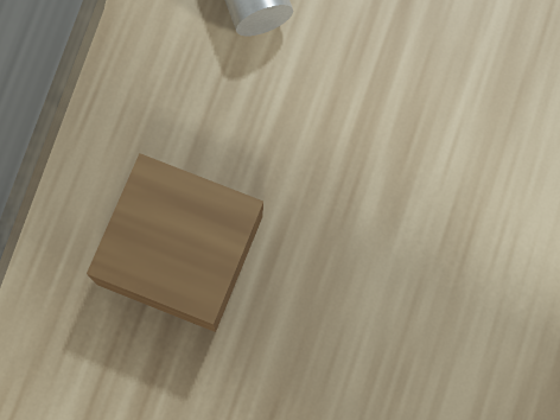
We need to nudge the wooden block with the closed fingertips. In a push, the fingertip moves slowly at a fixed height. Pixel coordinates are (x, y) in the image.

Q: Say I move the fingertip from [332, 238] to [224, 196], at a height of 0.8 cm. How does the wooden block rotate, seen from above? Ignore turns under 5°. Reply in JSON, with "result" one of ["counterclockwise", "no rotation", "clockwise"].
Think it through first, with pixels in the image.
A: In the image, it goes mostly left.
The center of mass is at [178, 244].
The push's line passes above the center of mass.
Pushing left, above the center of mass, turns it counterclockwise.
Answer: {"result": "counterclockwise"}
